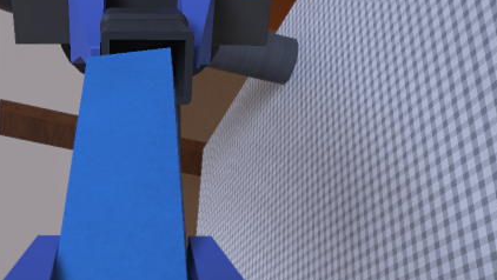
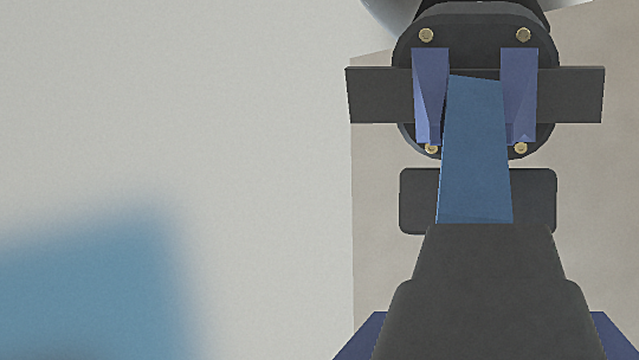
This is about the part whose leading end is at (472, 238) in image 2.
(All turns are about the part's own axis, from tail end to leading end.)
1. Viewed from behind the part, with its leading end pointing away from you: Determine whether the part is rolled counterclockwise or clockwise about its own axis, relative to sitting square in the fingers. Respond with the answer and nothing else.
counterclockwise
